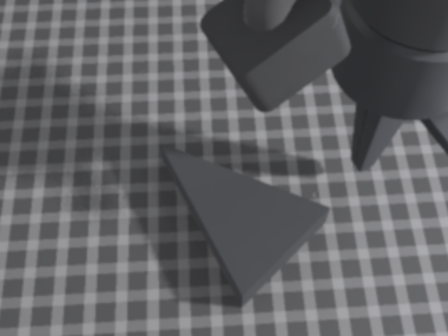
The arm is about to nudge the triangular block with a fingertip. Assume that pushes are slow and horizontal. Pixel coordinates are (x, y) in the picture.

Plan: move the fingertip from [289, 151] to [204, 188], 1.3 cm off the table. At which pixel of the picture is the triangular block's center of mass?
[242, 219]

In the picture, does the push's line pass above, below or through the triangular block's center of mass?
Above it

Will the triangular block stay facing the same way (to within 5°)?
No
